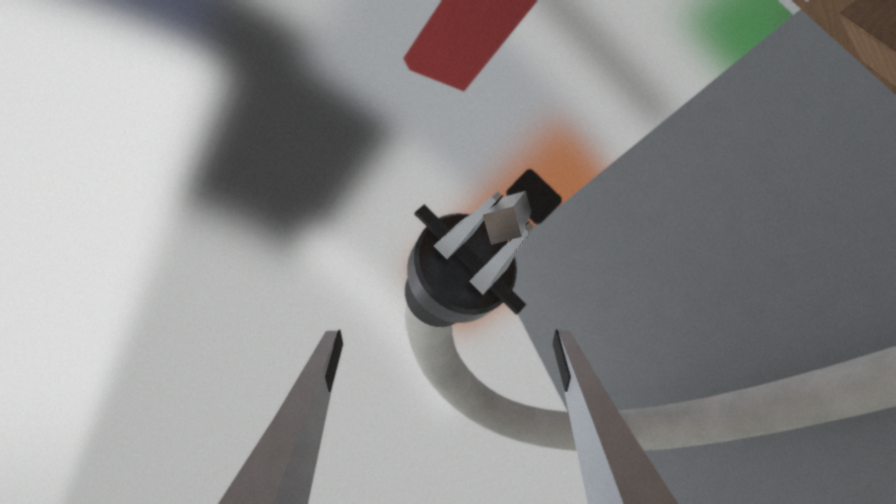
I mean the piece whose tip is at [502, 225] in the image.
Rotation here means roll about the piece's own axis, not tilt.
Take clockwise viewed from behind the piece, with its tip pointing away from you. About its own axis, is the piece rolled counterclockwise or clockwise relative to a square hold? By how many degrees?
counterclockwise, 31 degrees
